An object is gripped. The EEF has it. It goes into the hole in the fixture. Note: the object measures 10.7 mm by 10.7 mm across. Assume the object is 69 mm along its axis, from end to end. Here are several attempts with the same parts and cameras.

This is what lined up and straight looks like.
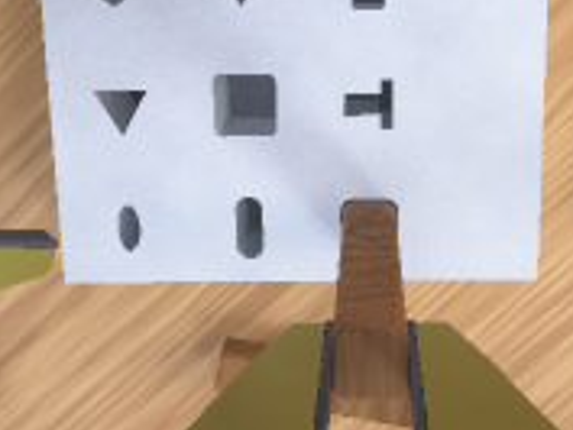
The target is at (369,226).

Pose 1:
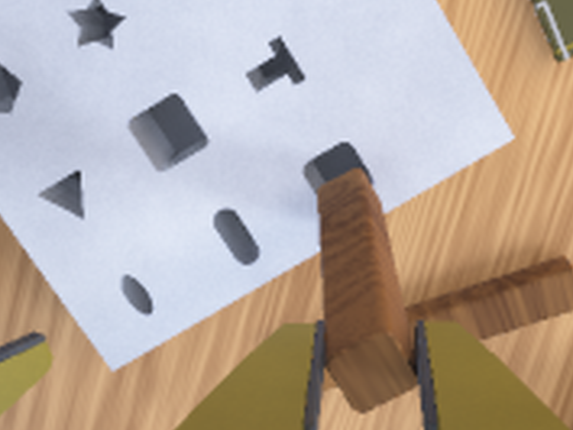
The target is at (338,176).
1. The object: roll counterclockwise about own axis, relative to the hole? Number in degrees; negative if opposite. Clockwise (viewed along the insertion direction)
-2
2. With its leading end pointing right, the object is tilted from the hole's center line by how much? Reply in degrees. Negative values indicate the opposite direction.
-3
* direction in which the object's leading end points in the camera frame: [-0.08, -0.34, 0.94]

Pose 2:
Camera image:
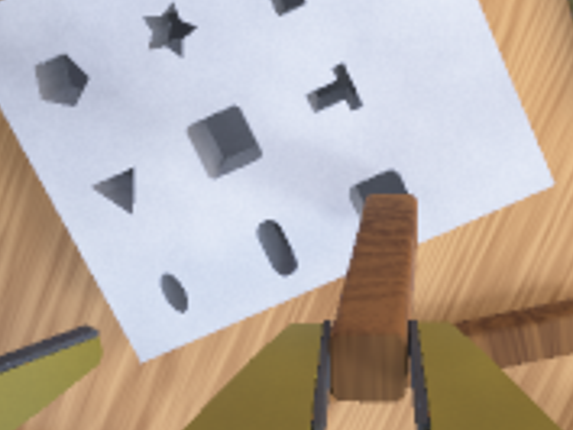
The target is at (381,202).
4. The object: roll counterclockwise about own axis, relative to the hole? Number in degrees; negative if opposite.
-23
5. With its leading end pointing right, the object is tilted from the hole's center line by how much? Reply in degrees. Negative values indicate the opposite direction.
+4
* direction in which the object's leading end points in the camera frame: [0.06, -0.27, 0.96]

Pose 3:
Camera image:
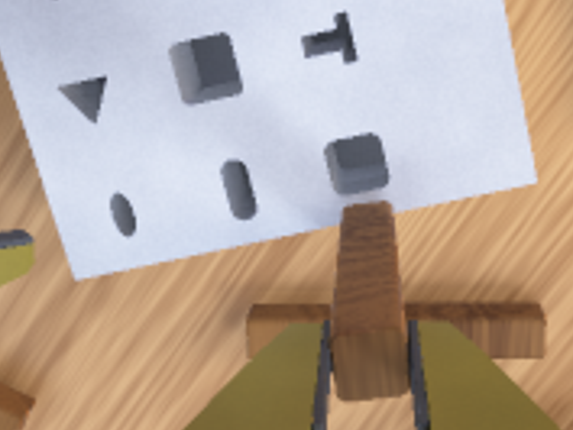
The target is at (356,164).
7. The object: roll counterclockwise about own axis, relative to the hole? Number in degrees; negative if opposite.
-6
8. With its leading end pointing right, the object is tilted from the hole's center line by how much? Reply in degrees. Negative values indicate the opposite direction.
-1
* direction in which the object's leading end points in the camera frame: [-0.01, -0.24, 0.97]

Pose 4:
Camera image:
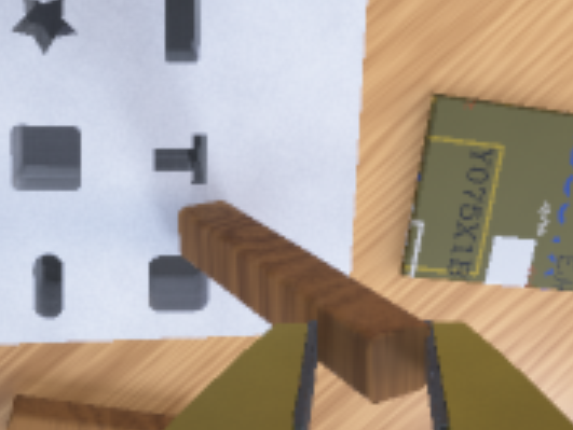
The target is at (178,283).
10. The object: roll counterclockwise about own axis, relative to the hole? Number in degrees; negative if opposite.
+4
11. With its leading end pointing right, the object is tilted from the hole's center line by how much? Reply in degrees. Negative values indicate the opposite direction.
-19
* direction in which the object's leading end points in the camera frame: [-0.55, -0.24, 0.80]

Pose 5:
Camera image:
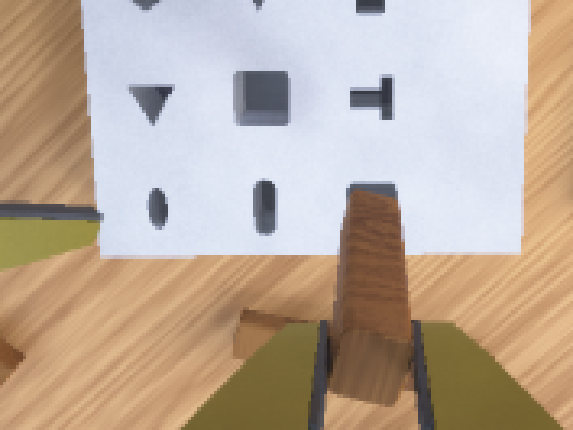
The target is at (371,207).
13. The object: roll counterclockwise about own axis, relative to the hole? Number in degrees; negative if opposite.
-15
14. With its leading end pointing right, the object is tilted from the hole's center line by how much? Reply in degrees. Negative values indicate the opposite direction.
0
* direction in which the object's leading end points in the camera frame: [-0.01, -0.27, 0.96]

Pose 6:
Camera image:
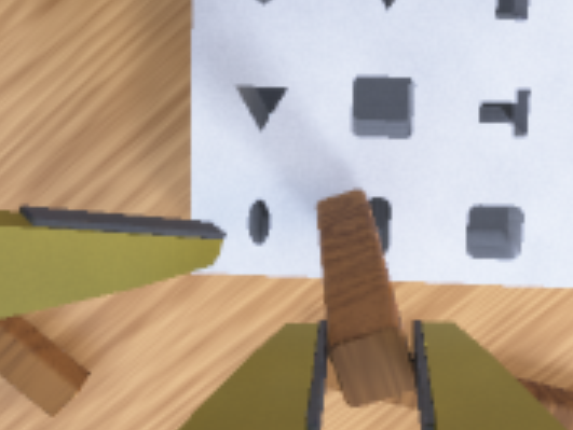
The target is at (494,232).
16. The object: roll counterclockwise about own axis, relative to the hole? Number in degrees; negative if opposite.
+19
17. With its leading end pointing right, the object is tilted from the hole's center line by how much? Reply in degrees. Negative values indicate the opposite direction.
-4
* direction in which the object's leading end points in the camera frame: [-0.09, -0.27, 0.96]

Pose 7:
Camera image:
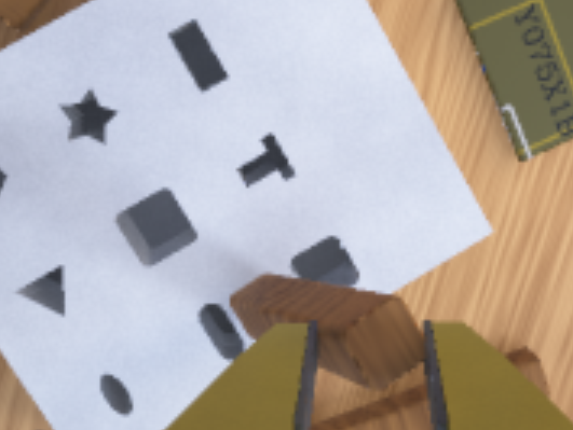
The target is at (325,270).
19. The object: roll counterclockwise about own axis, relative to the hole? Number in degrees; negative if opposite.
0
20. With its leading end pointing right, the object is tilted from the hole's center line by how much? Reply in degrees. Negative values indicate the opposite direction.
-12
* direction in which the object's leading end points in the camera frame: [-0.37, 0.04, 0.93]
